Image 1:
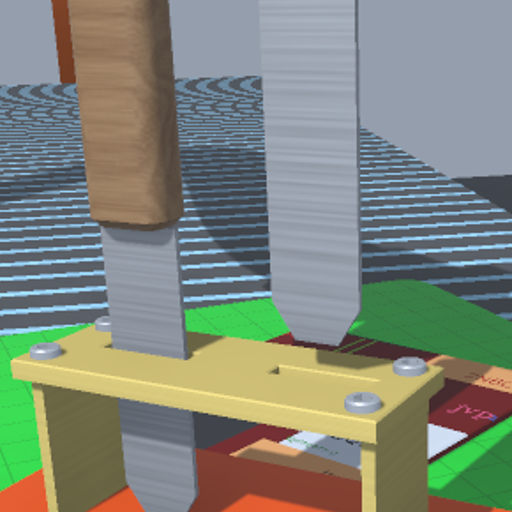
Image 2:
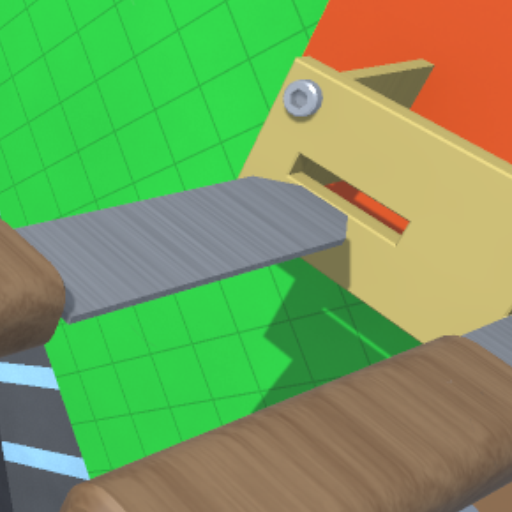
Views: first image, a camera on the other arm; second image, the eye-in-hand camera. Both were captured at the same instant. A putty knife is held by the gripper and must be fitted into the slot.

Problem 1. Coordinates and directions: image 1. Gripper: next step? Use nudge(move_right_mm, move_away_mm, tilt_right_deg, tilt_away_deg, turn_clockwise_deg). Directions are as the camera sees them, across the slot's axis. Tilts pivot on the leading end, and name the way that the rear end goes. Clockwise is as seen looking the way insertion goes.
nudge(0.7, 0.5, 0, 0, 0)

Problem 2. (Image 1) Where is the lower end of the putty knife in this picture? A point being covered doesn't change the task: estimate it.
[317, 342]

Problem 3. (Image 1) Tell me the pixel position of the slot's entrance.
[321, 376]

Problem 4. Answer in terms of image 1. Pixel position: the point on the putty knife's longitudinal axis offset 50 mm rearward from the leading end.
[310, 91]

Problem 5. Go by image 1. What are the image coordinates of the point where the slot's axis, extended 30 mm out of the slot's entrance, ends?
[317, 234]

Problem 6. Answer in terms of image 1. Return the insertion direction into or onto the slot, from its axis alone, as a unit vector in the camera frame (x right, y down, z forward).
[0.02, 0.94, 0.35]

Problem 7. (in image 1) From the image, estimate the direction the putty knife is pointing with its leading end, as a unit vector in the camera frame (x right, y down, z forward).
[0.02, 0.93, 0.35]

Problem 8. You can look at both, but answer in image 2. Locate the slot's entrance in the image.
[344, 197]

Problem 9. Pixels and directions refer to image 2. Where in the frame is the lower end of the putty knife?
[323, 202]

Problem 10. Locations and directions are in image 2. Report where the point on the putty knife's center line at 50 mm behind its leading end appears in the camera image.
[127, 251]

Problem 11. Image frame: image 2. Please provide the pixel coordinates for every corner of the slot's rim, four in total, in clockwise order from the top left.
[298, 153], [408, 222], [394, 244], [287, 175]

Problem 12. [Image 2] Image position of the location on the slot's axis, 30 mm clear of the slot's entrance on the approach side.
[239, 225]

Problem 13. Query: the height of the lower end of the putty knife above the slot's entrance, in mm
7.5 mm

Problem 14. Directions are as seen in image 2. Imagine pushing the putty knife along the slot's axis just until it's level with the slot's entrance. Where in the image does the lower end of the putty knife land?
[348, 195]

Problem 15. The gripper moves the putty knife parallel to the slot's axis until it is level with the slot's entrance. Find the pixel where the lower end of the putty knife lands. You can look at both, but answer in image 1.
[318, 376]
